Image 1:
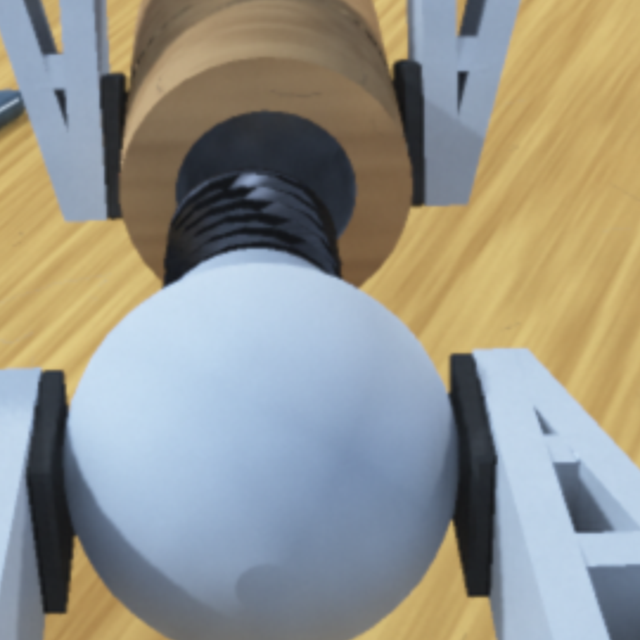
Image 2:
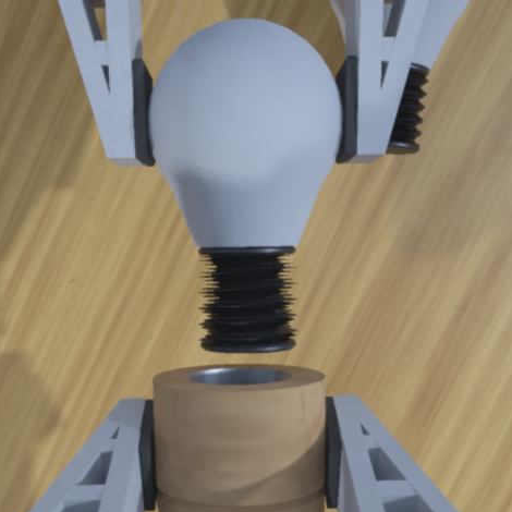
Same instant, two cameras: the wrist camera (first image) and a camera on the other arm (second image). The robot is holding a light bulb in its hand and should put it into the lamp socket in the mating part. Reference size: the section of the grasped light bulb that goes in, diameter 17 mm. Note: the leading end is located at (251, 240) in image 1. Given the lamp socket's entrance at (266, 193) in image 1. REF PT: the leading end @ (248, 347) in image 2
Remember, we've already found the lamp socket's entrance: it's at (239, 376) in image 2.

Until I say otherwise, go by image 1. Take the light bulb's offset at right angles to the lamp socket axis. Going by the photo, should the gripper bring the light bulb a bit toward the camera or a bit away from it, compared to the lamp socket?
A bit toward the camera, 2.8 mm.
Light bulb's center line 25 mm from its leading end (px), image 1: (257, 381)
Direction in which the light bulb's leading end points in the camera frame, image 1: [-0.01, -0.53, 0.85]
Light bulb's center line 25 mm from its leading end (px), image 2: (246, 197)
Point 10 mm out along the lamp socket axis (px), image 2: (238, 316)
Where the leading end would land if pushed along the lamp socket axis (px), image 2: (248, 373)
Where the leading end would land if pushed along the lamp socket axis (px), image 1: (250, 219)
